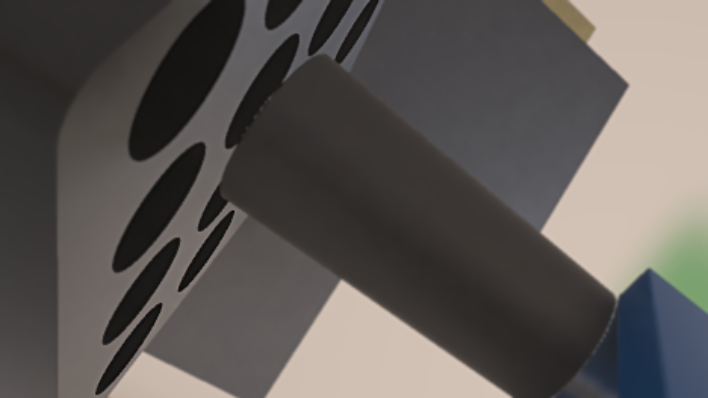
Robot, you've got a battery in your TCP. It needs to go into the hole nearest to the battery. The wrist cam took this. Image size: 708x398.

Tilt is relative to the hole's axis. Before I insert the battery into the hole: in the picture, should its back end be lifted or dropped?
Lifted
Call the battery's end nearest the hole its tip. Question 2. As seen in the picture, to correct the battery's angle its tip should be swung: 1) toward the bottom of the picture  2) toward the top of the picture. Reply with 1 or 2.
1
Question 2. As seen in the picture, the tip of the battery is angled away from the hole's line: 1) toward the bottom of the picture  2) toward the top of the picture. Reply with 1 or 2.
2
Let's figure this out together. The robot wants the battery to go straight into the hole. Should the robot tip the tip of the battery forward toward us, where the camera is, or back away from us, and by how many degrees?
Forward toward us, 3.5 degrees.
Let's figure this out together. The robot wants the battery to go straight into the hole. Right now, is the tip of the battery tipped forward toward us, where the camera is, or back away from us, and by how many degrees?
Back away from us, 3.5 degrees.
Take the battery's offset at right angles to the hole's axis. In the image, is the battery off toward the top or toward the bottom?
Top
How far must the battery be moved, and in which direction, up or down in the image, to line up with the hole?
1 mm down
